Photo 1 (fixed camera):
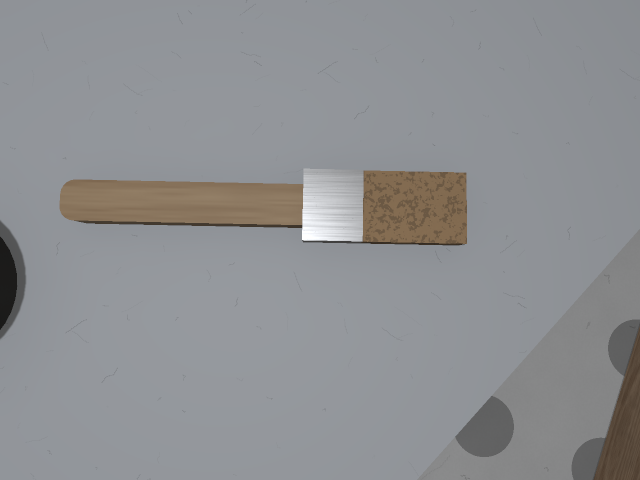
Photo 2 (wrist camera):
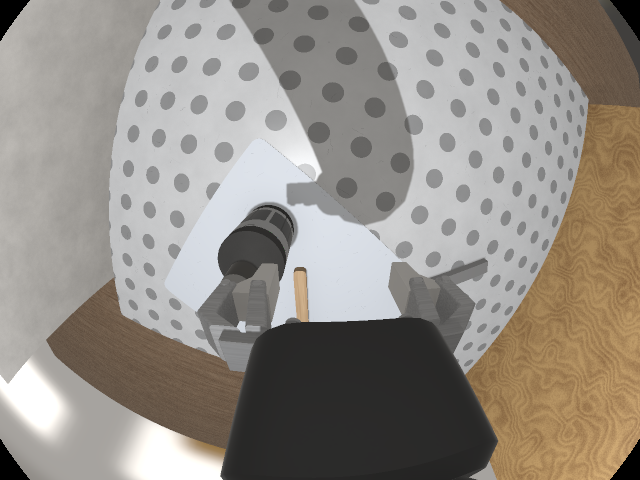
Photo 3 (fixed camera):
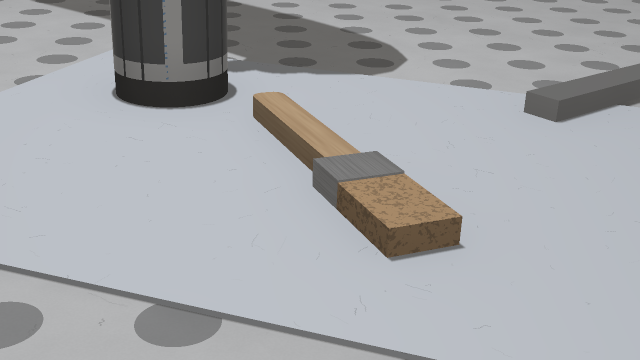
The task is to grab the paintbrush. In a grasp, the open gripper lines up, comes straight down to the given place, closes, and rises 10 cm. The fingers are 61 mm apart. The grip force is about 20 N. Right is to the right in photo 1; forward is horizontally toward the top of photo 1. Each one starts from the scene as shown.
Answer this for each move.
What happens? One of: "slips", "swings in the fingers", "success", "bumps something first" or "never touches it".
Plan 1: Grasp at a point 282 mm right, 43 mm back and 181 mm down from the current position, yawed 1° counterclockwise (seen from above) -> never touches it
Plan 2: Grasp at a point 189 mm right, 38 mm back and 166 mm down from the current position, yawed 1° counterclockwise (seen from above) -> never touches it
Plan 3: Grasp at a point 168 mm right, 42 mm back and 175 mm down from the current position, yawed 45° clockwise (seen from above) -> bumps something first
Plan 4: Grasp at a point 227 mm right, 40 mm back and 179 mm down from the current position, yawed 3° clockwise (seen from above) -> success
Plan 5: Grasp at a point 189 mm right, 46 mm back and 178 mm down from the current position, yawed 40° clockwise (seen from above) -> bumps something first
